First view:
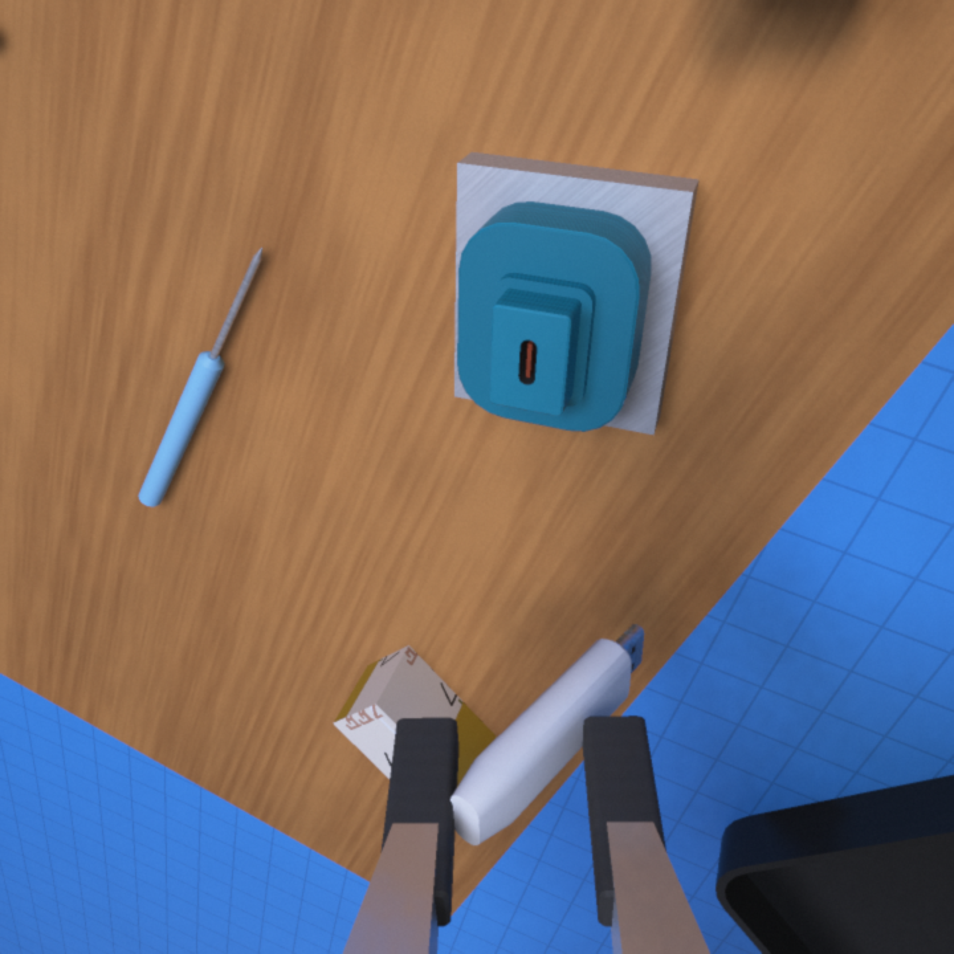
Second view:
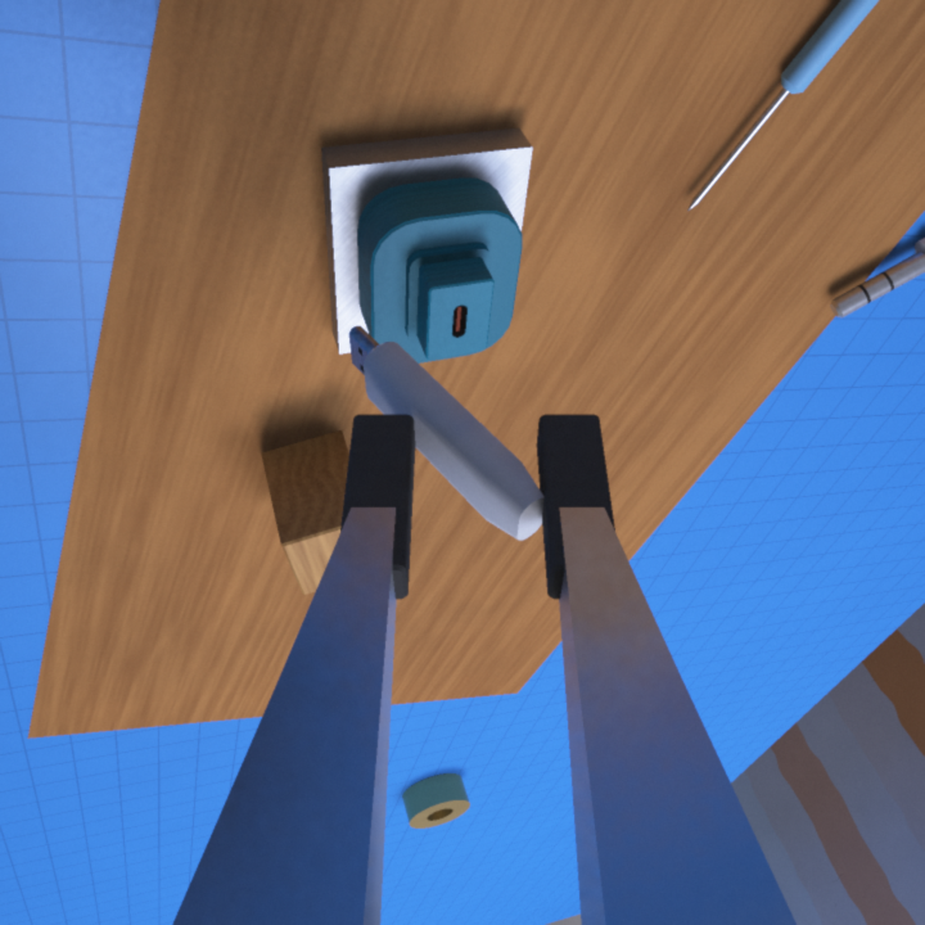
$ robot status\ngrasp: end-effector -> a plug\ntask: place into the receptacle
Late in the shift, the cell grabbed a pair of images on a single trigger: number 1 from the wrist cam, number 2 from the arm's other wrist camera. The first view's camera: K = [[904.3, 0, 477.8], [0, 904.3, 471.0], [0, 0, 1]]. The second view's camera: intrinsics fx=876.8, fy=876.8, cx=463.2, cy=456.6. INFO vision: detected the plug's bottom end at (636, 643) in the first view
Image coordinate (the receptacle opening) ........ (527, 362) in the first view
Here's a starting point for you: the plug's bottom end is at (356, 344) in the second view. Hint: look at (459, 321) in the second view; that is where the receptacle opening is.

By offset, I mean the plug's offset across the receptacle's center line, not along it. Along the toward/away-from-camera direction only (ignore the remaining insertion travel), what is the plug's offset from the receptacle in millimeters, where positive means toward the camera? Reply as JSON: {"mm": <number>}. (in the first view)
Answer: {"mm": -20.7}
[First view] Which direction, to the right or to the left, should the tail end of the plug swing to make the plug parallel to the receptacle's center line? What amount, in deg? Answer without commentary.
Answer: right, 20.4°
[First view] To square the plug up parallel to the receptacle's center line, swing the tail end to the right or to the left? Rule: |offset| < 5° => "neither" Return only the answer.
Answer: right
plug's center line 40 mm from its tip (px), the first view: (476, 809)
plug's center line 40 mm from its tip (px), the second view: (520, 508)
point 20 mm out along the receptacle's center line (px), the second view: (489, 385)
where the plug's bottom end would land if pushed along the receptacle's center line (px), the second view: (314, 225)
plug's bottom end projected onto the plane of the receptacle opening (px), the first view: (669, 523)
